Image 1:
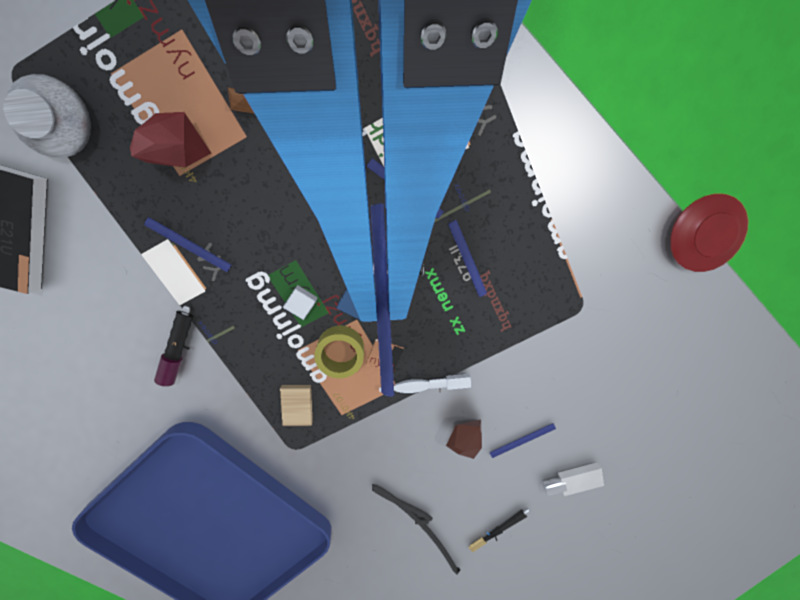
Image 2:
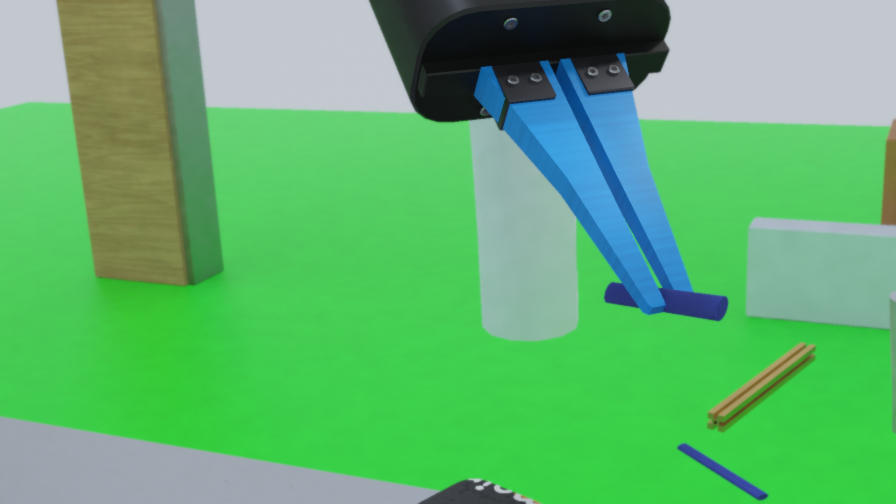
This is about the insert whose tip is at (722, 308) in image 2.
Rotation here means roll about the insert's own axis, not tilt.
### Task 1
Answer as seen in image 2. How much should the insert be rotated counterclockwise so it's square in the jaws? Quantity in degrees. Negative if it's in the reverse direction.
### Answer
28.6
